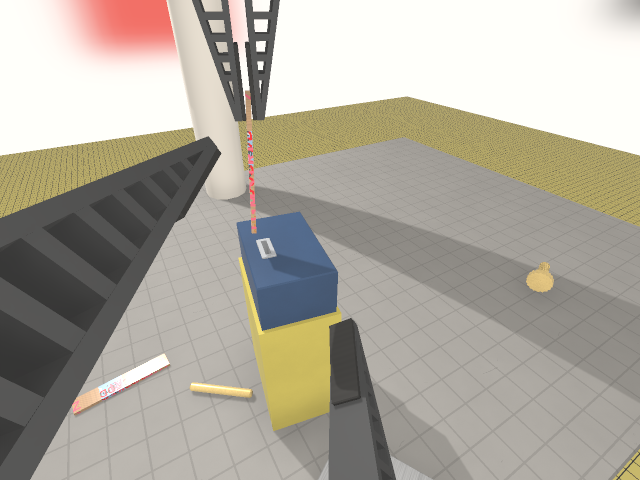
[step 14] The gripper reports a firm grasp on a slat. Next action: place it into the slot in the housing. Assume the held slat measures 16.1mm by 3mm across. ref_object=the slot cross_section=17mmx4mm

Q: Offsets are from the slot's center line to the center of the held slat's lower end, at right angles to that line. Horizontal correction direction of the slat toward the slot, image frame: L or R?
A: R
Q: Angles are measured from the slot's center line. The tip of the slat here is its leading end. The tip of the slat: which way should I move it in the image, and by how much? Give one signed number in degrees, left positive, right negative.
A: -4.3°
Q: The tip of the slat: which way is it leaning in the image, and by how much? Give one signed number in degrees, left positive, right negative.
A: 4.3°
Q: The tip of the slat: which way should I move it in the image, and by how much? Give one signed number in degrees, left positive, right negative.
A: -4.3°
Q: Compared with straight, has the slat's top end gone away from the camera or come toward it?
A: Away
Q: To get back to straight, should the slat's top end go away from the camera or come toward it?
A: Toward
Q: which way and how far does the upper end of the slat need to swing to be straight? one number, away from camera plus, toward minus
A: -20.5°
